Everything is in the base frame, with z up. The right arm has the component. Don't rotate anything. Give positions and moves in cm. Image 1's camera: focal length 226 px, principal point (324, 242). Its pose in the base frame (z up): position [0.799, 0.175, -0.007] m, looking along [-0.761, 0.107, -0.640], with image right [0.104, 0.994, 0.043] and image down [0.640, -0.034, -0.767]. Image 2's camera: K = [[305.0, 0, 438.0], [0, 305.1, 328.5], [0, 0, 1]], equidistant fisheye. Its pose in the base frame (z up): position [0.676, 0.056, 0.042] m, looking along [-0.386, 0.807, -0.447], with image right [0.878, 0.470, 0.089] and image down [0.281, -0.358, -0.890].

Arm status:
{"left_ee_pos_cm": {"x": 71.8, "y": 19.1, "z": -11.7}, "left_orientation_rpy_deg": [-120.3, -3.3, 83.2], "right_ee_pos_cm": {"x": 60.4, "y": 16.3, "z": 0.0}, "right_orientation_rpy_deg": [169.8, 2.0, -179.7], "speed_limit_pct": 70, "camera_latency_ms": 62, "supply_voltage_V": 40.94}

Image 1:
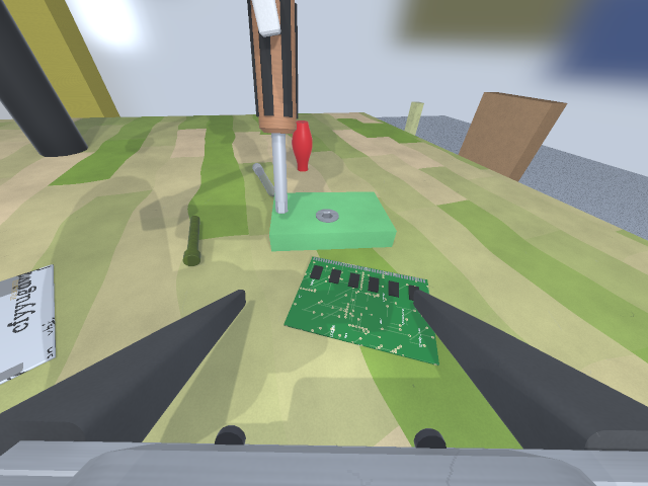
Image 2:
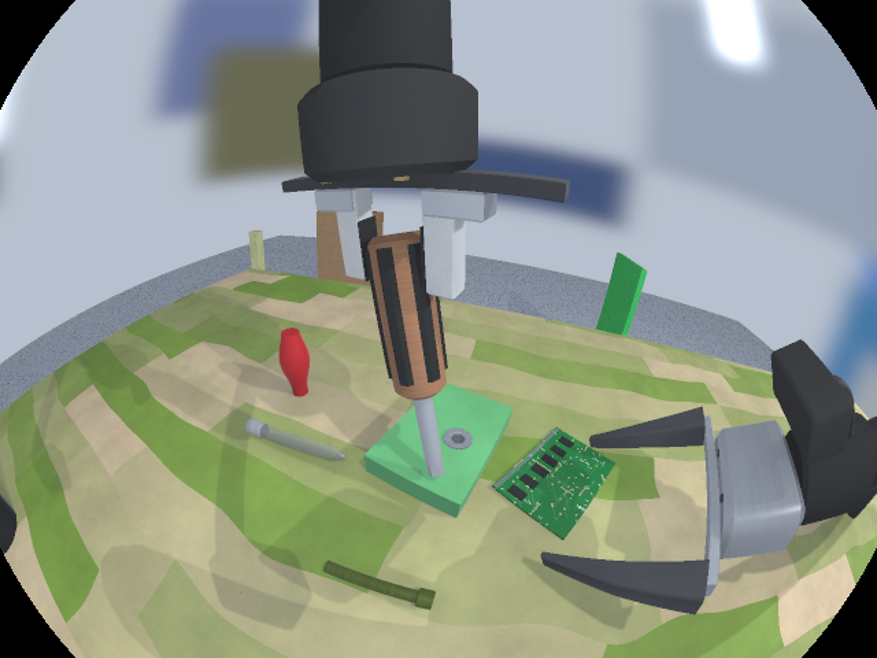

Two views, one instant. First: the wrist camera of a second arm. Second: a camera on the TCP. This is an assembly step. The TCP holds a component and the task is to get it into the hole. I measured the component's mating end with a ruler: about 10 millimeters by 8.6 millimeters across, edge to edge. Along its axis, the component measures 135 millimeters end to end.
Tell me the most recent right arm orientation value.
[169.8, 2.0, -179.7]
